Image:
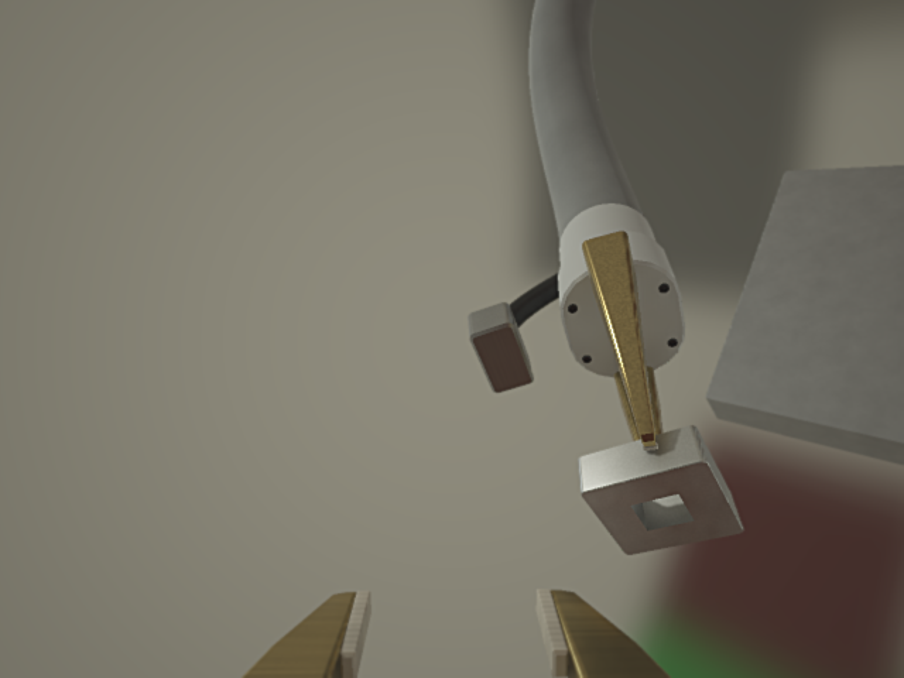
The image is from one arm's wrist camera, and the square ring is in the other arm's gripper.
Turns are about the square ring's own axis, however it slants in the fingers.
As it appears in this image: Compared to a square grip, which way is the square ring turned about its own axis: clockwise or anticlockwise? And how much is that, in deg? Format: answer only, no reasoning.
anticlockwise, 12 degrees
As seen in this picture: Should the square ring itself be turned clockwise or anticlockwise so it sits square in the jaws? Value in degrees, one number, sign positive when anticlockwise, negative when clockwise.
-12
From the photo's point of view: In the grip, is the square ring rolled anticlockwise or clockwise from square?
anticlockwise
